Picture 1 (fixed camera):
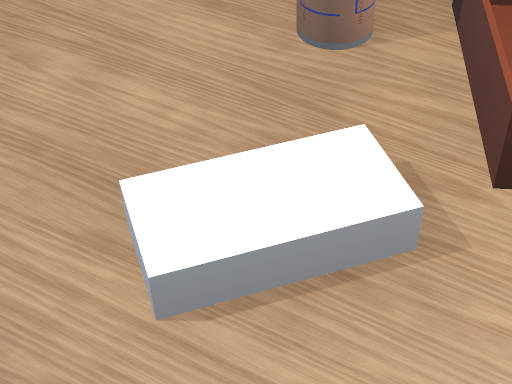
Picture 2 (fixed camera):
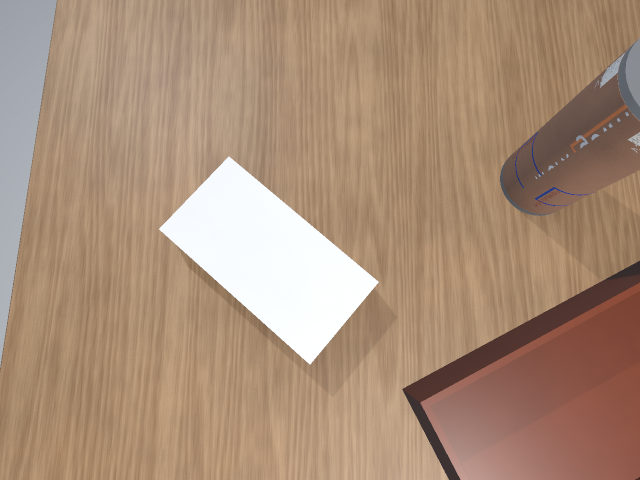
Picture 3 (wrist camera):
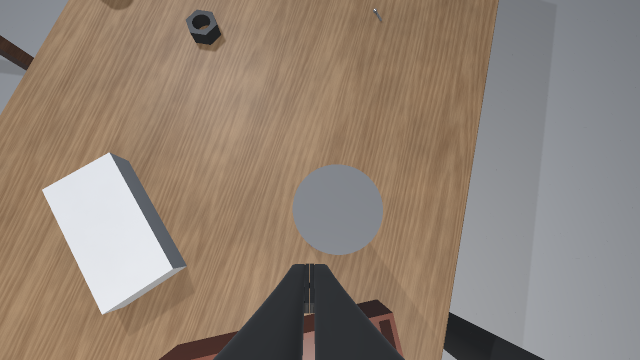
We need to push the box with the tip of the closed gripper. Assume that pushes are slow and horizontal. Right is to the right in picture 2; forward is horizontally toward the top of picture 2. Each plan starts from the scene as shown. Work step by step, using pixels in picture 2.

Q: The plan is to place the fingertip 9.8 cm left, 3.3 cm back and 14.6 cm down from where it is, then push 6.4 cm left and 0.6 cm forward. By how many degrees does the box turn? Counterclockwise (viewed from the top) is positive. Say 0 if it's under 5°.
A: Center of mass: [270, 258]
Path: [400, 269] to [308, 261]
Looking along the push, its line passes 0.1 cm right of the center of mass.
The fingertip meets that side 54° from head-on, so it slides along it, and the force ends up left of the center of mass.
That turns it clockwise.
Answer: -8

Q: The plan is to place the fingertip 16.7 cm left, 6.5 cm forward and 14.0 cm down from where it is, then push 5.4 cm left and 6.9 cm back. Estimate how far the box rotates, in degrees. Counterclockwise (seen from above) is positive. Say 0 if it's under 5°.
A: Center of mass: [270, 258]
Path: [301, 136] to [223, 227]
Looking along the push, its line passes 4.0 cm right of the center of mass.
Pushing on the right turns it counterclockwise.
Answer: 35

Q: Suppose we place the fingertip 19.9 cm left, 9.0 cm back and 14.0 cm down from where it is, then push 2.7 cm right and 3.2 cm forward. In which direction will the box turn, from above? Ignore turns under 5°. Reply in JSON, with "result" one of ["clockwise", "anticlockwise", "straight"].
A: Center of mass: [270, 258]
Path: [250, 355] to [292, 306]
Looking along the push, its line passes 3.3 cm right of the center of mass.
Pushing on the right turns it counterclockwise.
Answer: {"result": "anticlockwise"}

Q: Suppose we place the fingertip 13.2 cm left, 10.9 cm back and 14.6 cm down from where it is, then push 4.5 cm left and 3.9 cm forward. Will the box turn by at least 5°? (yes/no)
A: Center of mass: [270, 258]
Path: [353, 383] to [286, 324]
Looking along the push, its line passes 2.6 cm left of the center of mass.
Pushing on the left turns it clockwise.
Answer: yes
